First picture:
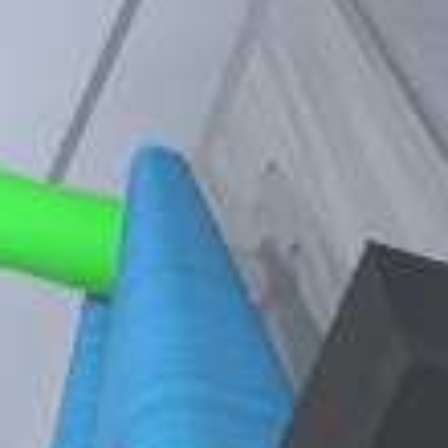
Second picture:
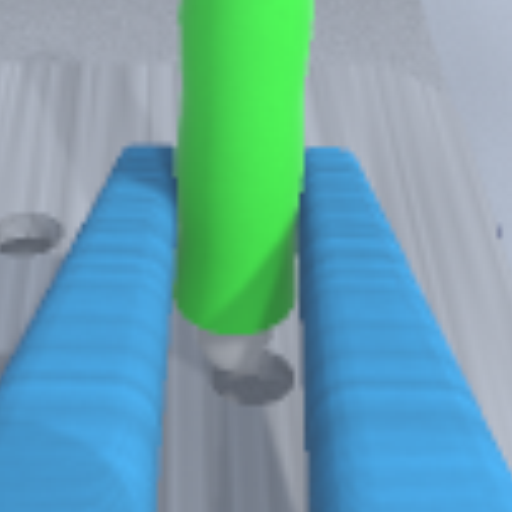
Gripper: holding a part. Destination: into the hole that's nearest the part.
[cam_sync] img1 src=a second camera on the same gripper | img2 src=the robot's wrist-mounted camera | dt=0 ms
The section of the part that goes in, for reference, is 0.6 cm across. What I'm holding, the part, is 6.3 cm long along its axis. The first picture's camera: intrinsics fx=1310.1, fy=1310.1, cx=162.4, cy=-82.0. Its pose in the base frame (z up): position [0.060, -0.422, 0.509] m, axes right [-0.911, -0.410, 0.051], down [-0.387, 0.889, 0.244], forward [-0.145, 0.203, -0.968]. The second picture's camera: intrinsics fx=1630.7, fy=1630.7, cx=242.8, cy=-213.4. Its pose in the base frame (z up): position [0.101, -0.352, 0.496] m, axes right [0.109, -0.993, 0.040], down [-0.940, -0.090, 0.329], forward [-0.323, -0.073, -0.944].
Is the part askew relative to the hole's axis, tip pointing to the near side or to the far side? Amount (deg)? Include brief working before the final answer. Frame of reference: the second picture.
Tip at (231, 352)
30 mm back along its center line: (244, 33)
If it were straight, that would be at (238, 13)
The difference has a component of 17.4 px to the near side
At about 6.38 px/mm, that's 17.4 / 6.38 = 2.7 mm
Its rear end leans asin(2.7 / 30) = 5° that way, so its tip points to the far side
Answer: far side, 5 deg

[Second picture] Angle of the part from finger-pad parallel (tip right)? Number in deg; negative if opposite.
-1
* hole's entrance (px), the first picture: (289, 274)
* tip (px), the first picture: (260, 284)
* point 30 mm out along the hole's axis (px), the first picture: (11, 194)
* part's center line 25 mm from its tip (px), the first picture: (29, 225)
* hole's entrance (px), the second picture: (252, 376)
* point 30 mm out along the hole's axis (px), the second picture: (260, 43)
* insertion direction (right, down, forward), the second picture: [-0.02, 0.94, 0.33]
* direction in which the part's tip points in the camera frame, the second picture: [-0.03, 0.91, 0.41]
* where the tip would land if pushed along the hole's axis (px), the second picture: (231, 380)
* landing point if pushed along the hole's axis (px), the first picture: (284, 291)

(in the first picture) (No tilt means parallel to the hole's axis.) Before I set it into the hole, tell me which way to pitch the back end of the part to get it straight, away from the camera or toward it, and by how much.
Away from the camera by 5°

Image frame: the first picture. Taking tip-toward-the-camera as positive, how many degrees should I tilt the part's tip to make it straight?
5 degrees
